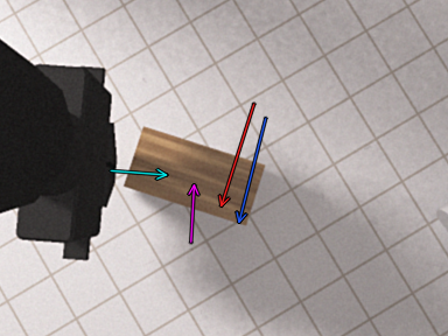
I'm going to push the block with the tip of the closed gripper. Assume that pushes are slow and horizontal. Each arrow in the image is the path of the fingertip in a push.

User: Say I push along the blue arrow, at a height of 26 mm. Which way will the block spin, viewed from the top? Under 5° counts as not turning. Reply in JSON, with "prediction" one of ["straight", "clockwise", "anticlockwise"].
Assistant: {"prediction": "clockwise"}
